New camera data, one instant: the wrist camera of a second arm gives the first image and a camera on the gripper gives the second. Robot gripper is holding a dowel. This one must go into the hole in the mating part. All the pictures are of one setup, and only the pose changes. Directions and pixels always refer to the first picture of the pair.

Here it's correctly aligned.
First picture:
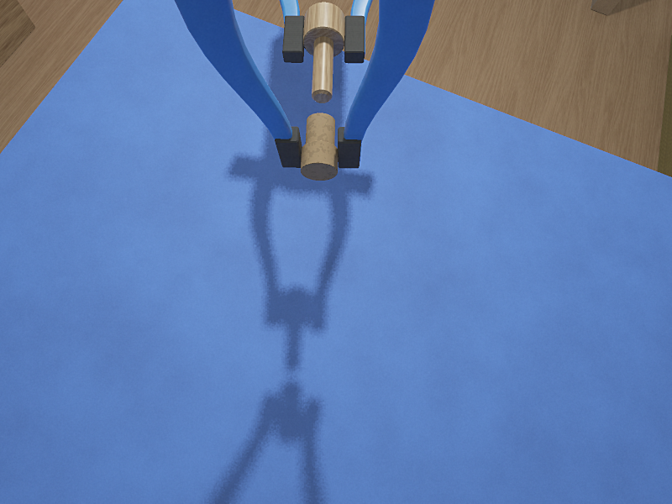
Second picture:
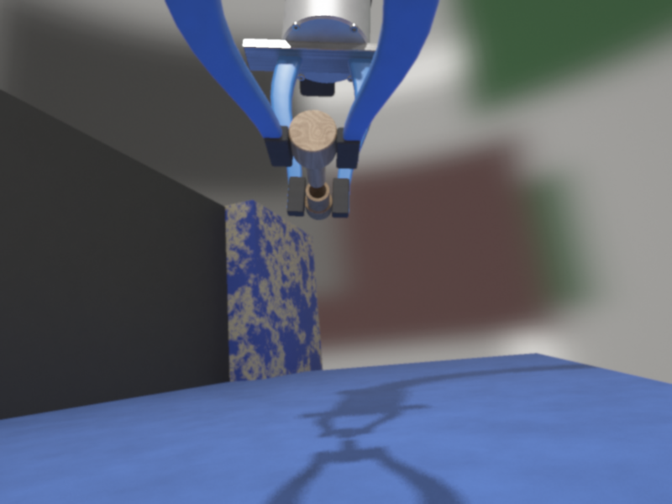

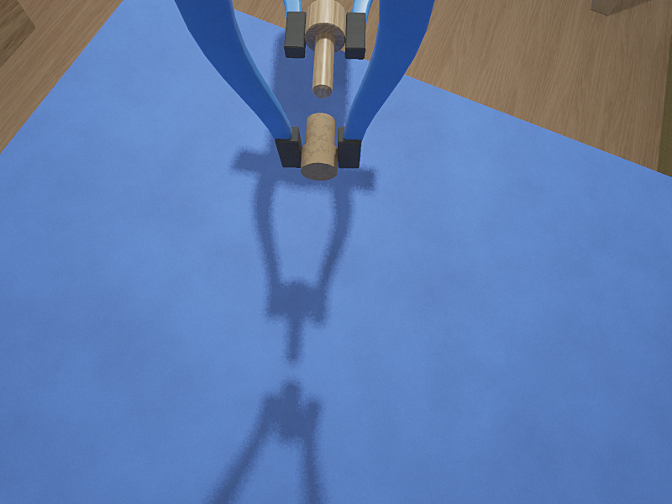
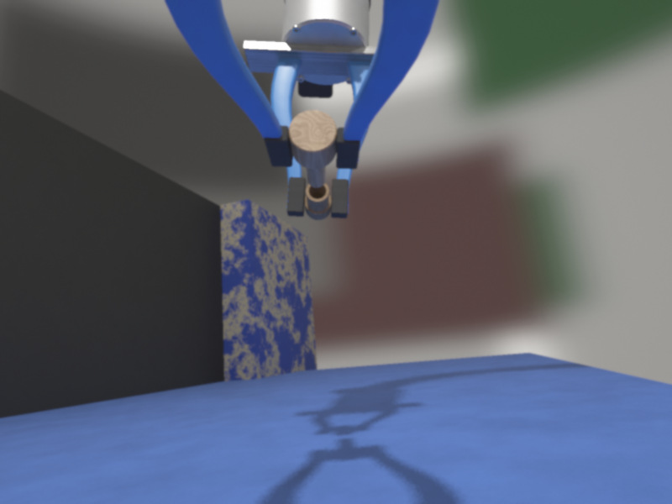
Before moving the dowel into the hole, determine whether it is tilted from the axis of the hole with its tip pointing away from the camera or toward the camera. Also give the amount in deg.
0°
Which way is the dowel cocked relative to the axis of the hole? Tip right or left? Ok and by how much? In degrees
left, 1°
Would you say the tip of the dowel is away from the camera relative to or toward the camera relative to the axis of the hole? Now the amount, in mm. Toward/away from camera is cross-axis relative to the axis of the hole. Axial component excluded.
away, 1.4 mm
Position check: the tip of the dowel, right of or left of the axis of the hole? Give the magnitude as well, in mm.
right, 0.1 mm
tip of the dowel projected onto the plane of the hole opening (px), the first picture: (321, 123)
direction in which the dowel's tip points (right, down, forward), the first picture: [-0.04, 0.95, -0.29]
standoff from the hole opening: 15.5 mm

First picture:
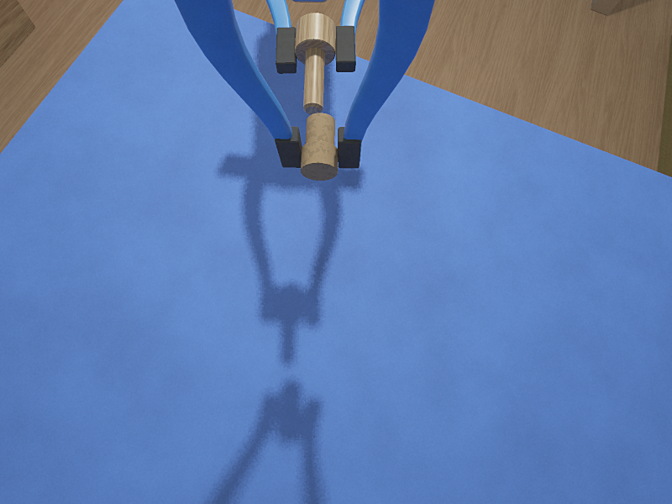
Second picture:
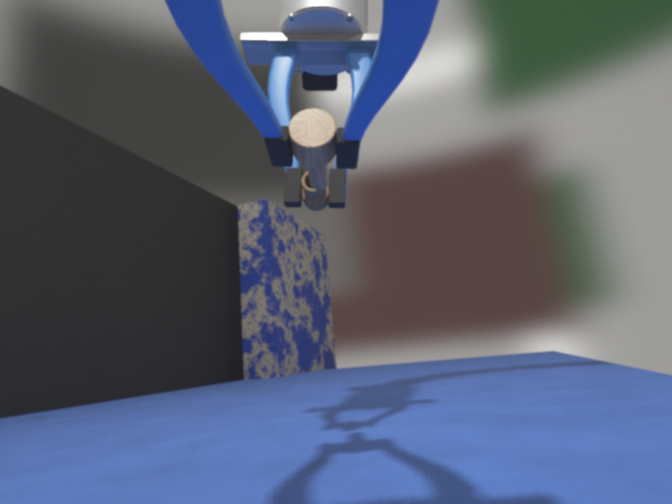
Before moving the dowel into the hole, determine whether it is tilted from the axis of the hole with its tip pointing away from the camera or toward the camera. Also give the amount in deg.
away, 4°
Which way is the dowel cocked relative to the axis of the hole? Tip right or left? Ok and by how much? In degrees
0°
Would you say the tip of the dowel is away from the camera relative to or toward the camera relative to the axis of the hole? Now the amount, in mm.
away, 7.1 mm
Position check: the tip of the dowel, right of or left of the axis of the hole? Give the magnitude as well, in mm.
left, 3.7 mm
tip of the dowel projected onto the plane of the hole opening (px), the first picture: (312, 130)
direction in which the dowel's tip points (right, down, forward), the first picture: [-0.02, 0.97, -0.22]
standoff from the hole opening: 10.3 mm

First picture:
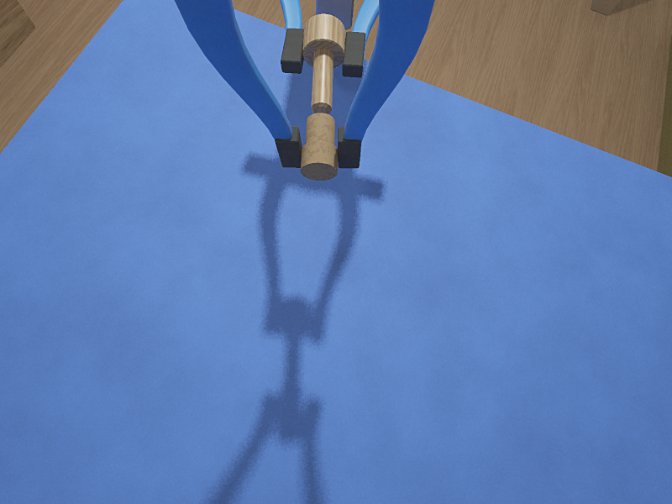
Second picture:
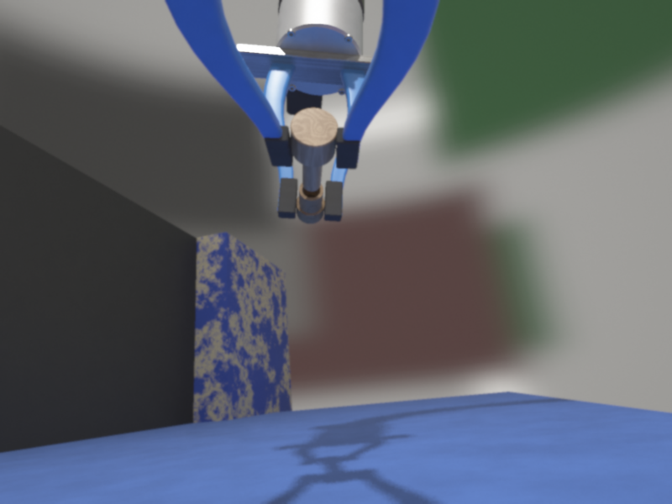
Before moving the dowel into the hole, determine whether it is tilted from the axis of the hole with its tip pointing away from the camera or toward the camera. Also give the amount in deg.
0°
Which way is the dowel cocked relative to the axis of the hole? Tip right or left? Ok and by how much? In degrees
0°
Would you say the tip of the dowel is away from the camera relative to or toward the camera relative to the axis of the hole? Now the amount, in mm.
0.0 mm
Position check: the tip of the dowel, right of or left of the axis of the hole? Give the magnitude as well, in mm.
0.0 mm
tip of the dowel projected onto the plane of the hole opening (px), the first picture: (321, 121)
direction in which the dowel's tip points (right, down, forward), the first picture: [-0.02, 0.95, -0.30]
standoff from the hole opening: 5.2 mm

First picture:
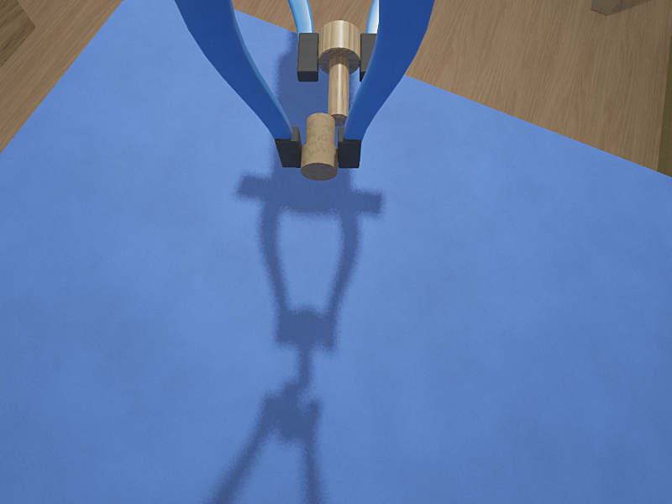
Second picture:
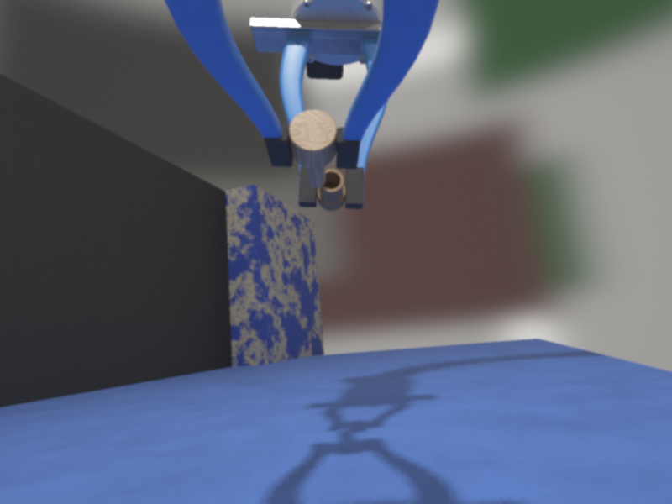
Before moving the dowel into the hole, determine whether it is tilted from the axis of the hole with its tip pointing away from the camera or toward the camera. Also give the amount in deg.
away, 3°
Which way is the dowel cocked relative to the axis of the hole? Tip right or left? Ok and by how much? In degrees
0°
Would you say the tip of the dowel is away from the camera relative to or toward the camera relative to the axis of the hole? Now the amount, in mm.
away, 0.6 mm
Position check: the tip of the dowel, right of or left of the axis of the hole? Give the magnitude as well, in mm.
right, 7.4 mm
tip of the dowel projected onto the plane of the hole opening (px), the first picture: (338, 123)
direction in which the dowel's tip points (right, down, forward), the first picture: [-0.02, 0.97, -0.24]
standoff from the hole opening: 0.5 mm

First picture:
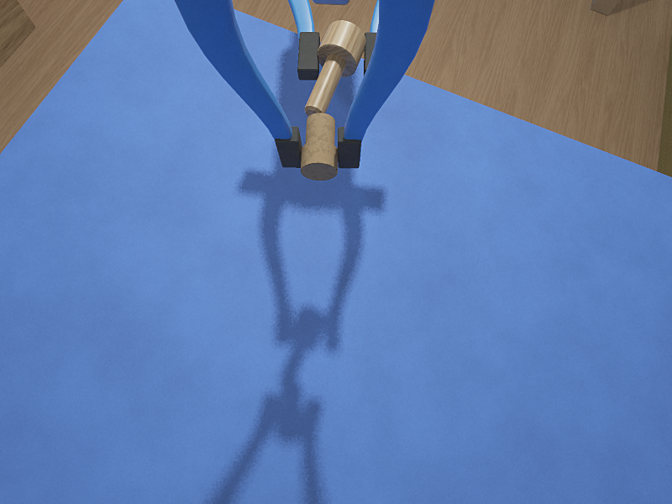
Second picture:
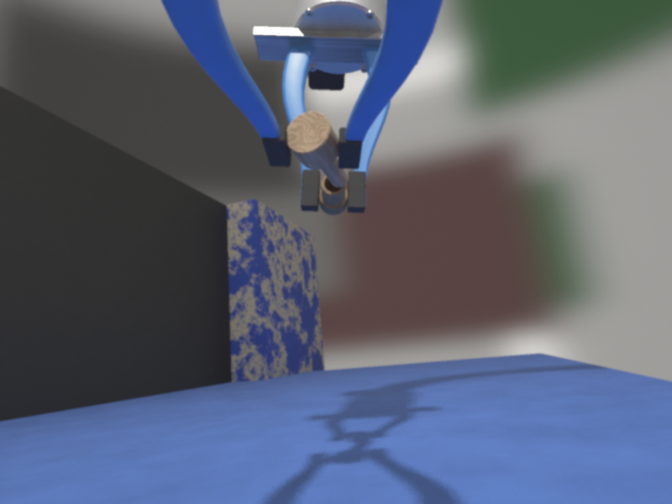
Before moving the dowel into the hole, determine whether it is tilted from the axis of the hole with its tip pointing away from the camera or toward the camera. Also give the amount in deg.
away, 1°
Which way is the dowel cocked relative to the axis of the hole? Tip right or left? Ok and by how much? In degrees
left, 18°
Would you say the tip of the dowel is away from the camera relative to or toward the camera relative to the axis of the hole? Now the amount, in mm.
toward, 0.5 mm
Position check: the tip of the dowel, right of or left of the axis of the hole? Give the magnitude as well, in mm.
left, 3.4 mm
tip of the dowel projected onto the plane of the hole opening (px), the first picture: (312, 120)
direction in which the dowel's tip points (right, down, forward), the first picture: [-0.34, 0.90, -0.27]
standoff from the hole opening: 2.7 mm
